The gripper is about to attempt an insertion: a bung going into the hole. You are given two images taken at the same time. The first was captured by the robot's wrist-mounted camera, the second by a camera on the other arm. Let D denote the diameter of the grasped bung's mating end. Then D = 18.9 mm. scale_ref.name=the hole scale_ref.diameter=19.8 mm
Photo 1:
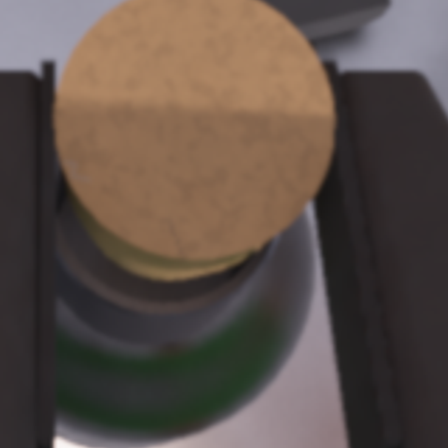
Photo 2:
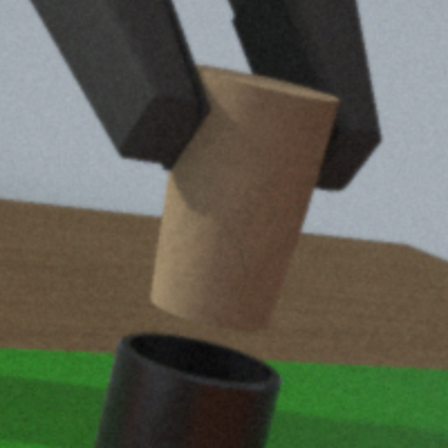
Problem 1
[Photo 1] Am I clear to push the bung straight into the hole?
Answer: Yes. It's lined up and straight, so slide it straight in.
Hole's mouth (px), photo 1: (162, 194)
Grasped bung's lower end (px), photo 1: (167, 188)
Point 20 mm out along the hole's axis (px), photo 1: (176, 157)
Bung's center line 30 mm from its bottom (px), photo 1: (192, 122)
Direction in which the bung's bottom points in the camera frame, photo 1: [0.00, 0.24, 0.97]
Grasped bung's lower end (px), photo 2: (209, 312)
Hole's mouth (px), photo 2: (200, 358)
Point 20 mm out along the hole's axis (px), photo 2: (235, 214)
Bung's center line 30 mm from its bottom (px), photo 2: (262, 92)
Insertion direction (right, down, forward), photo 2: [-0.23, 0.96, 0.14]
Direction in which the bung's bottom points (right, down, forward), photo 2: [-0.23, 0.96, 0.14]
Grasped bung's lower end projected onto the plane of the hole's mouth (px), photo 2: (199, 357)
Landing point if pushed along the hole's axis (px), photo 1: (163, 198)
